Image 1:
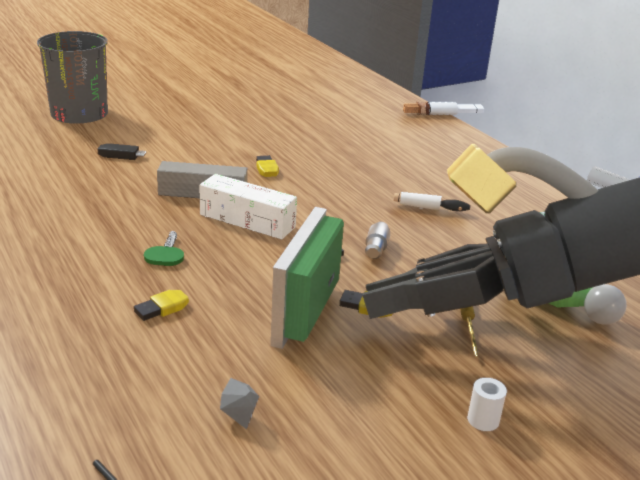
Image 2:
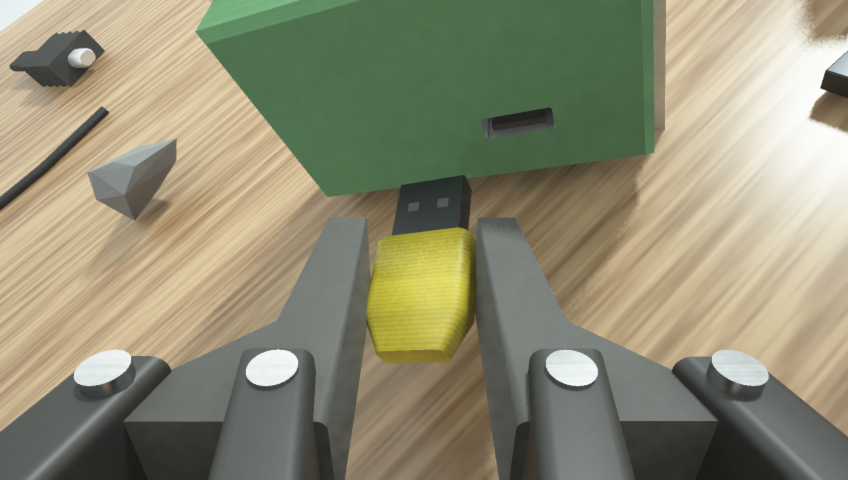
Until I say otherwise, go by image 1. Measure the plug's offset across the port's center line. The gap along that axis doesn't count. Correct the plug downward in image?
No

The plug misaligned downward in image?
Yes

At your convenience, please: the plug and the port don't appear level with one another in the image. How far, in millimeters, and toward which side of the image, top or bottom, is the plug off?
Toward the bottom, 9 mm

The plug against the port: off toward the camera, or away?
toward the camera

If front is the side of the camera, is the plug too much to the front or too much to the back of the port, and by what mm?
Too much to the front, 11 mm.

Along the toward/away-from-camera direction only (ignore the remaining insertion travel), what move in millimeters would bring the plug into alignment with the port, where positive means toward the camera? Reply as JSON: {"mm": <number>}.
{"mm": -11}
